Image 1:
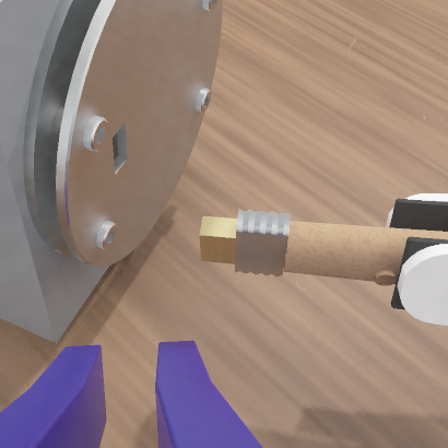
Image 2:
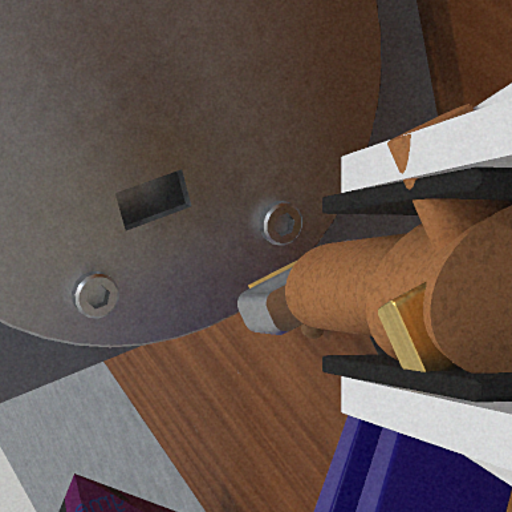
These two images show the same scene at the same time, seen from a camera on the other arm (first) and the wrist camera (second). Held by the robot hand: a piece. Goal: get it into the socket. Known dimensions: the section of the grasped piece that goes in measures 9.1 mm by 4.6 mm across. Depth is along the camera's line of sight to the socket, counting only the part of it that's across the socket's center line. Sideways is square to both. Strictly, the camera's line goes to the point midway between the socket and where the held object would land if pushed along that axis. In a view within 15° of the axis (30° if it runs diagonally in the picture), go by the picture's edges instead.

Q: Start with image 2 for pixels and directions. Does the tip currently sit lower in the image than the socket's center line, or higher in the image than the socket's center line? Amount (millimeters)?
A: 2.0 mm lower

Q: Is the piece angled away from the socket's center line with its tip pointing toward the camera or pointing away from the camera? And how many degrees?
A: 15° away

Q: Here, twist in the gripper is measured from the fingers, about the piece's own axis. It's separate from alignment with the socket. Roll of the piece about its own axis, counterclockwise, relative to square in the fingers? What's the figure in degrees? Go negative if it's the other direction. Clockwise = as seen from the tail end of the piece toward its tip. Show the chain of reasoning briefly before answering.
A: Across its tip, its midline runs from (278, 270) to (293, 301)
Square in the fingers, that would run from (286, 268) to (286, 303)
So it's rolled about 26° counterclockwise
Final answer: +26

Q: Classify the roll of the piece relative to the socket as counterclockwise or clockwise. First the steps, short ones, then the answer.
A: Across its tip, its midline runs from (278, 270) to (293, 301)
Matched to the socket, that would run from (280, 269) to (291, 302)
So it's rolled about 6° counterclockwise
Final answer: Counterclockwise

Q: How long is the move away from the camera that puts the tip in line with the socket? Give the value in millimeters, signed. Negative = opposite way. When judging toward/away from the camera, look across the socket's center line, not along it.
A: -11.1

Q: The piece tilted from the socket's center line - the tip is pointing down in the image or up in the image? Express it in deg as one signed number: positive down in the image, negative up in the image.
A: +8

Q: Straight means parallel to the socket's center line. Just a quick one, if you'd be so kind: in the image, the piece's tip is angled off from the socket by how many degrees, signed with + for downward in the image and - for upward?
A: +8°
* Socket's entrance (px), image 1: (120, 149)
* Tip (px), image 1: (201, 239)
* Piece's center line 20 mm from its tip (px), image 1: (304, 248)
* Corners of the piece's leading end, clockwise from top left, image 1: (202, 217), (203, 242), (200, 260), (199, 235)
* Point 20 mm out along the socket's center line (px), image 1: (208, 180)
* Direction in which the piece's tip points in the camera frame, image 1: [-0.99, -0.10, 0.14]
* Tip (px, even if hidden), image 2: (286, 285)
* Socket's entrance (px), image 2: (153, 199)
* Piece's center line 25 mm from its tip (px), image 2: (356, 285)
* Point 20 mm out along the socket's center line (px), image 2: (213, 229)
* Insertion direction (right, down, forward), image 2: [-0.45, -0.24, 0.86]
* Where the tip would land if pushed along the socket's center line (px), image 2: (212, 246)
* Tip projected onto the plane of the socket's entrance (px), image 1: (100, 200)

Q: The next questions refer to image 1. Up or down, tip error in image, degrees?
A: Down 15°
